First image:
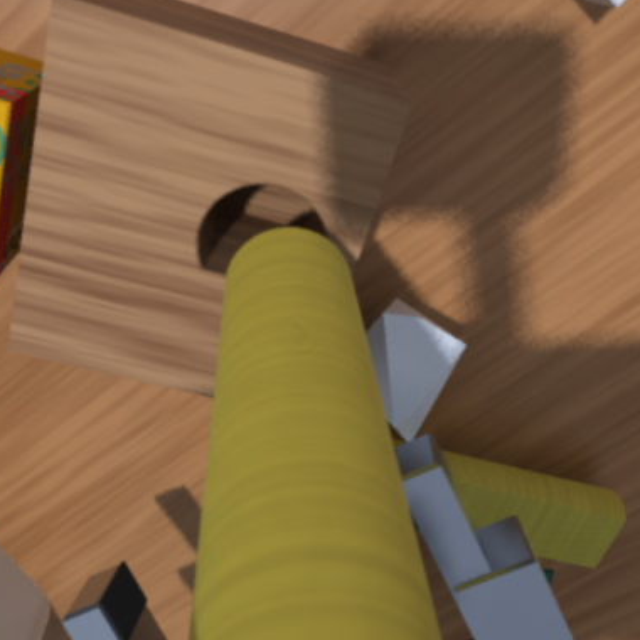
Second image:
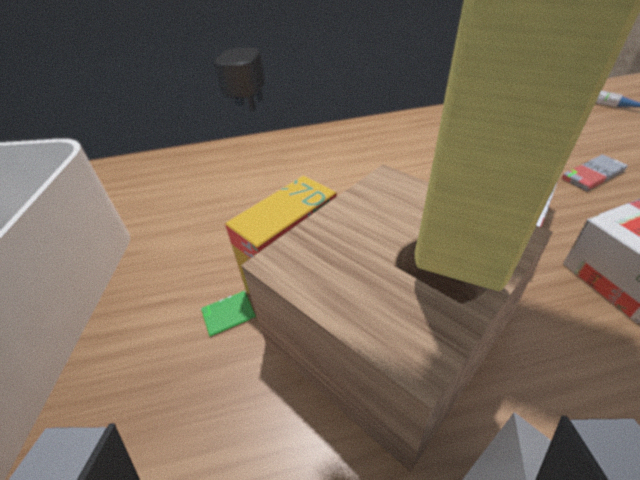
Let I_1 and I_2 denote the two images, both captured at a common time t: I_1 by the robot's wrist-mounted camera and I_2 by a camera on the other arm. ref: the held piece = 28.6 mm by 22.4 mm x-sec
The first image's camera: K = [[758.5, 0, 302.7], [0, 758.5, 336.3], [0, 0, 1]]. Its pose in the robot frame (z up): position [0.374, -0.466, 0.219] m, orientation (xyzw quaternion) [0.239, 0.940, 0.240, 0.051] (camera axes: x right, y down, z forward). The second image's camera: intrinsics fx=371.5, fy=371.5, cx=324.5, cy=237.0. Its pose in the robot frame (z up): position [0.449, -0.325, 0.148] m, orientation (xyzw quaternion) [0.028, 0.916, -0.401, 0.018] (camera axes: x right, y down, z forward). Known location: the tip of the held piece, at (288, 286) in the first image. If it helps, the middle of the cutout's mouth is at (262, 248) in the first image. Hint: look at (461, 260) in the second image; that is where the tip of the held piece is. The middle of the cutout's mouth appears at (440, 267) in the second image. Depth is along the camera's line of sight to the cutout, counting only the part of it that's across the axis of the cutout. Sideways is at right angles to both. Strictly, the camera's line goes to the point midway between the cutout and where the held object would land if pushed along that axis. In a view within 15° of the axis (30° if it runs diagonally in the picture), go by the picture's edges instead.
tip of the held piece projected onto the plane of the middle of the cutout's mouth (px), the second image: (455, 282)
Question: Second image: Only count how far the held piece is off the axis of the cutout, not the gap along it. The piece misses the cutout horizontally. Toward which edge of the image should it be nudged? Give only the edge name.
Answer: left
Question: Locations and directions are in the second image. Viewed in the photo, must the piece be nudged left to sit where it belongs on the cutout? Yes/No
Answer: Yes
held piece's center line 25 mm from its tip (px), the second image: (483, 195)
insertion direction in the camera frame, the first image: [-0.02, -0.47, 0.88]
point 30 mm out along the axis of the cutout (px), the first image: (258, 304)
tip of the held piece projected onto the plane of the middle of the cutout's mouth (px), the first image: (288, 268)
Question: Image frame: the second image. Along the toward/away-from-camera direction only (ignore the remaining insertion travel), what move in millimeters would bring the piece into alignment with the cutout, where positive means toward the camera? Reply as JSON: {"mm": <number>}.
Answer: {"mm": -5.3}
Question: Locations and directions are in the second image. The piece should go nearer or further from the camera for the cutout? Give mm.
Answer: Further, 5.3 mm.
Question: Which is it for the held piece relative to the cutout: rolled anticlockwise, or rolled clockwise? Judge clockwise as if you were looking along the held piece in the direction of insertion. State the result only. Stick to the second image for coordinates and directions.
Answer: anticlockwise
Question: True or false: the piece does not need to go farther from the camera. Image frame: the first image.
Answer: True
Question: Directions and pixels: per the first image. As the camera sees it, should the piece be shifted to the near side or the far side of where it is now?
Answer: the near side
